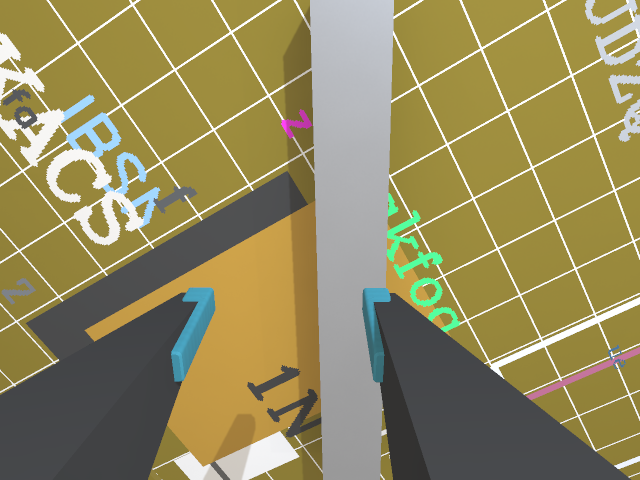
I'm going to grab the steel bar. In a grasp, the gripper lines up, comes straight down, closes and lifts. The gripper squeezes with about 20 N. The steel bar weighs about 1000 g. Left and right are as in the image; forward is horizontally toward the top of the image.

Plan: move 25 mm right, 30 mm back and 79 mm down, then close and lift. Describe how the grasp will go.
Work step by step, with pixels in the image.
Open fingertips: [311, 277] and [401, 278]
Their height above the table: 8 mm
Way in: clear.
The fingers overlap it by 11 mm from their tips.
Width at the pads: 30 mm
Once gripped, the pads press on it head-on.
Weight: about 1000 g
Center of mass: [350, 275], 2 mm horizontally from the middle of where it's gripped
The pads can hold that.
Answer: It's held firmly, and lifts cleanly.

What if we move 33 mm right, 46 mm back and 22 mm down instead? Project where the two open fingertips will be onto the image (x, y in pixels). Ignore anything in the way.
[330, 385] and [446, 386]

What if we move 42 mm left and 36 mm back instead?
[89, 401] and [223, 402]

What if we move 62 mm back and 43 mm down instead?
[248, 381] and [348, 382]

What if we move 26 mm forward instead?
[207, 213] and [365, 213]

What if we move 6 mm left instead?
[193, 299] and [340, 299]

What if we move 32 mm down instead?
[235, 257] and [355, 257]
